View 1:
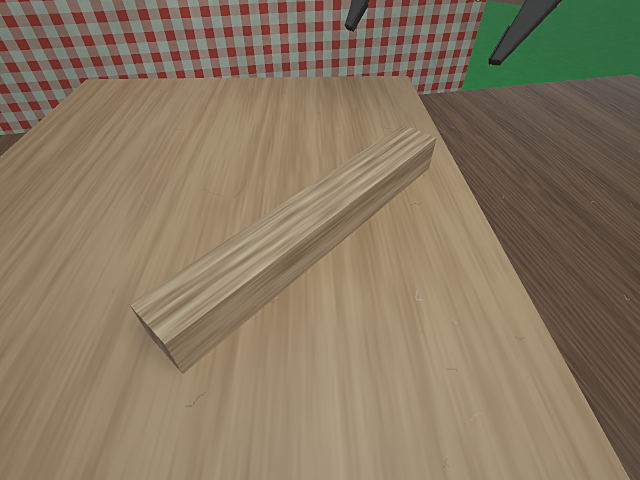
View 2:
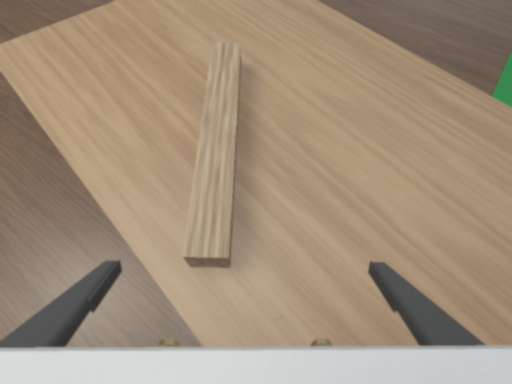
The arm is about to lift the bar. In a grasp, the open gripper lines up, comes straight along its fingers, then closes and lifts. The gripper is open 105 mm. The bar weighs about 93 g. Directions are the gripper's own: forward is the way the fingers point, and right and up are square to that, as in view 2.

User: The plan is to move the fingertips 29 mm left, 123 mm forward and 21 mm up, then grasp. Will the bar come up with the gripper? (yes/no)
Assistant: yes
